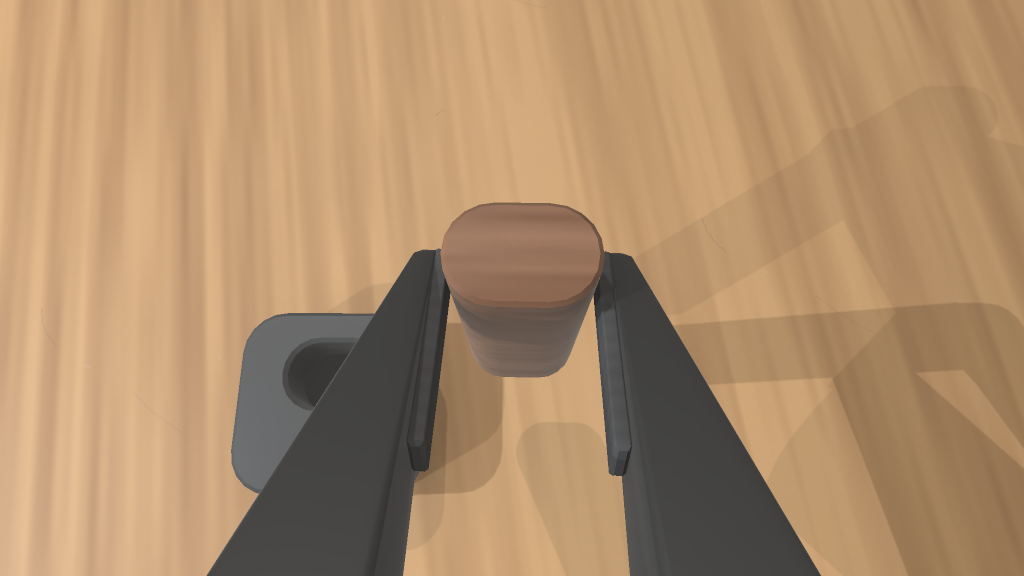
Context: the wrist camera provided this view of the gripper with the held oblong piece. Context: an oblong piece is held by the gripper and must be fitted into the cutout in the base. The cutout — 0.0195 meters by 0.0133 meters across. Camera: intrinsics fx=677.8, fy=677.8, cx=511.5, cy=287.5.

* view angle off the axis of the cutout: 18 degrees
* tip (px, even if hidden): [521, 344]
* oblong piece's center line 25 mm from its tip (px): [521, 312]
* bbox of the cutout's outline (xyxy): [286, 341, 382, 407]
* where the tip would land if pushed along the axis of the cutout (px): [521, 354]
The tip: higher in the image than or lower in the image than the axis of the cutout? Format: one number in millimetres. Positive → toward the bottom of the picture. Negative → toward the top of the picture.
-4.0
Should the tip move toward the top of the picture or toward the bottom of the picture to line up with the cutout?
down
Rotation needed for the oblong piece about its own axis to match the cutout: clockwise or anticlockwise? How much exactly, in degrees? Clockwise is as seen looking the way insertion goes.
anticlockwise, 1 degree
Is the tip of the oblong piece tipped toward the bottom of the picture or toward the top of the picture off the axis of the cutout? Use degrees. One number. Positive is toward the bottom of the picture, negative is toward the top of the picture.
-1
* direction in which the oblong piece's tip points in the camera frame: [0.01, 0.28, 0.96]
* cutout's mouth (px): [334, 373]
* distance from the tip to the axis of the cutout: 37.8 mm
